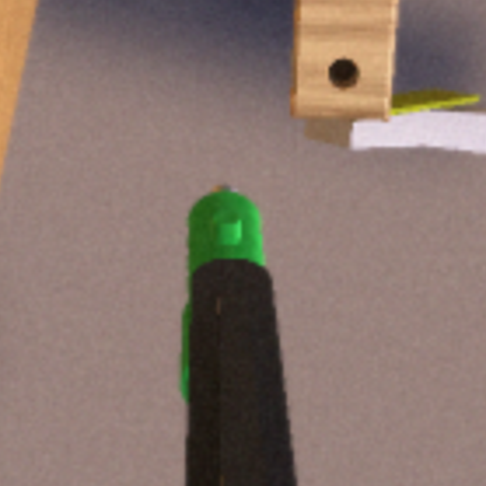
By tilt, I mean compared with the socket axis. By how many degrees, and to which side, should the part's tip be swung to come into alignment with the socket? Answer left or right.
6 degrees, right

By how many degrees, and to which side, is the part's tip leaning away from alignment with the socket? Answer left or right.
6 degrees, left

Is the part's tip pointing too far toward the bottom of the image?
No

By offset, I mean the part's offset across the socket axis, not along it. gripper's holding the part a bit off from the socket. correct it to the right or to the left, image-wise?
to the right

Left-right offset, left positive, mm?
17.6 mm

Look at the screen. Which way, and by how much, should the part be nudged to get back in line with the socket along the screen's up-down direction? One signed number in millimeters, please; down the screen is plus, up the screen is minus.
-17.3 mm
